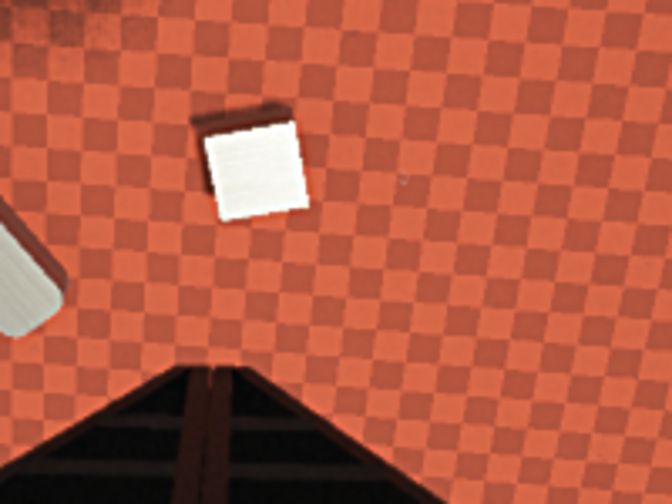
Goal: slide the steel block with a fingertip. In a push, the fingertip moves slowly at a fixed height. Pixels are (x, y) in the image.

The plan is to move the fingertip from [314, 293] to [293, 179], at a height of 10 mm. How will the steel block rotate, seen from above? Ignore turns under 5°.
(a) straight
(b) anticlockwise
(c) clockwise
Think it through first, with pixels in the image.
In the image, it goes mostly up.
The center of mass is at [256, 163].
The push's line passes right of the center of mass.
Pushing up, right of the center of mass, turns it counterclockwise.
Answer: b
